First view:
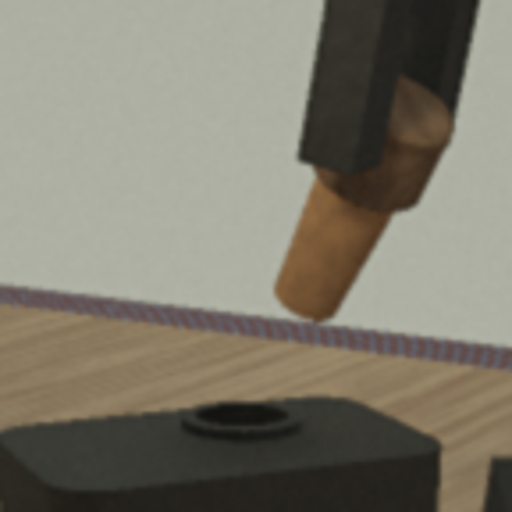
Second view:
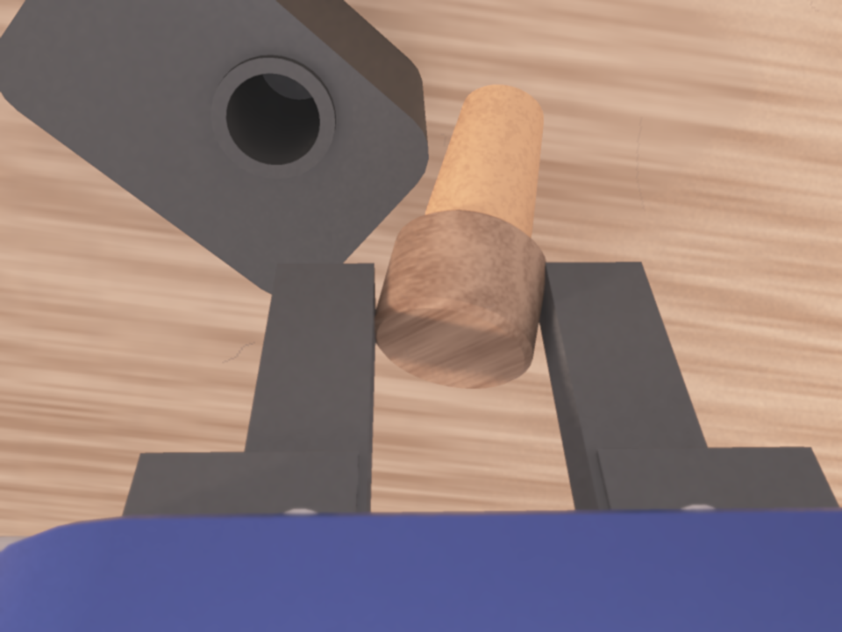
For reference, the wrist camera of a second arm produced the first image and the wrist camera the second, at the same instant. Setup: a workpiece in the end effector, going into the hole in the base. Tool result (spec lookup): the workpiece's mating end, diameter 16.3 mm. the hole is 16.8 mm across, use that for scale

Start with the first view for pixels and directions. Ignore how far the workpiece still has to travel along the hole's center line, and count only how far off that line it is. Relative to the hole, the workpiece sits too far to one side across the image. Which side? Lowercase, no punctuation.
right
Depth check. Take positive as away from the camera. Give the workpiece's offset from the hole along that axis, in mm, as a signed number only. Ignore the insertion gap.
+38.2
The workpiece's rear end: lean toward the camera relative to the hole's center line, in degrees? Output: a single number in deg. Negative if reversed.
25
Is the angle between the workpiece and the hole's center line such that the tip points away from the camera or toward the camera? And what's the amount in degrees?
Away, 25°
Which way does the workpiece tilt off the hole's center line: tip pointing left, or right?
Left
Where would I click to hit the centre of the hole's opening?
(242, 415)
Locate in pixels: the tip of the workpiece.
(305, 299)
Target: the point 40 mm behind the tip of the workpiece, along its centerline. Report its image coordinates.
(386, 129)
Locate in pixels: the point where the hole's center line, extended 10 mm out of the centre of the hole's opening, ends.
(242, 360)
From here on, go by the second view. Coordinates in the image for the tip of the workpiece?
(502, 116)
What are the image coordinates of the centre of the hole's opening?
(273, 120)
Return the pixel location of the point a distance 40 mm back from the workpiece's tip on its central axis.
(457, 317)
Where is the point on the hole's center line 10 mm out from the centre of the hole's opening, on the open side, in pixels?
(266, 137)
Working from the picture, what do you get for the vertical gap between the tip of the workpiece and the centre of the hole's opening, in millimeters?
14.1 mm
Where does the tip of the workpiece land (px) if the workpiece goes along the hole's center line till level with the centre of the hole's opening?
(494, 93)
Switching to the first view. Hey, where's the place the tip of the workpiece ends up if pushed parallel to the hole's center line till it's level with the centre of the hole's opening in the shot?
(304, 369)
